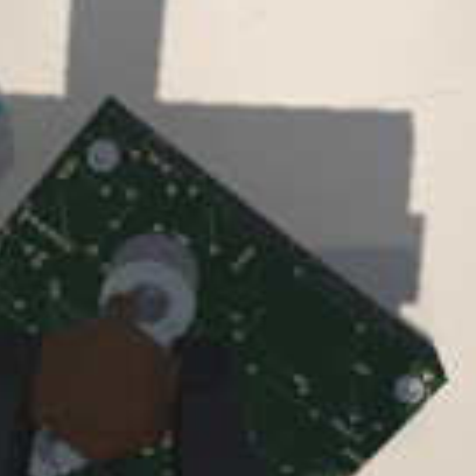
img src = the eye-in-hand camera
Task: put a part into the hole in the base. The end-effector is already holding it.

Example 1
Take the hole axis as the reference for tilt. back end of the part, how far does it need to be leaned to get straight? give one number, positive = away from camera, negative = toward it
+5°
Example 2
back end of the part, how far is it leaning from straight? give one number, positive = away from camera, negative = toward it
-5°
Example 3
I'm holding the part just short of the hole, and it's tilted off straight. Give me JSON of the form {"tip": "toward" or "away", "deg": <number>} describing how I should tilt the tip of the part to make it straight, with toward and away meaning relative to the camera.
{"tip": "toward", "deg": 5}
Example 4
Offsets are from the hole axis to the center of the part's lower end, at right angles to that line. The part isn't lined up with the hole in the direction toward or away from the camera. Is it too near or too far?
Too near
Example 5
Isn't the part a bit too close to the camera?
Yes
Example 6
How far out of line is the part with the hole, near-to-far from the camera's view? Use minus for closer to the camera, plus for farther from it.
-7.7 mm
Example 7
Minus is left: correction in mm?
3.9 mm
